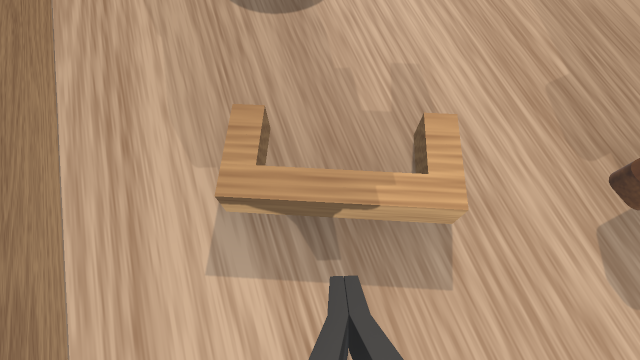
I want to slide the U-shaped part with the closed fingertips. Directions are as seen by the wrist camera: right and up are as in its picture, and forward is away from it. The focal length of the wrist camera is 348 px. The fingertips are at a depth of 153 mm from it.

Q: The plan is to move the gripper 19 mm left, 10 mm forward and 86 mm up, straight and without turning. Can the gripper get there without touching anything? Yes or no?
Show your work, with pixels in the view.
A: Path of the gripper's tip: (343, 293) to (302, 102)
Height above the table: 18 mm to 44 mm
Nothing is in the way.
Answer: Yes

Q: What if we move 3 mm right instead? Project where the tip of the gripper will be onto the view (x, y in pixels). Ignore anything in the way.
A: (351, 293)
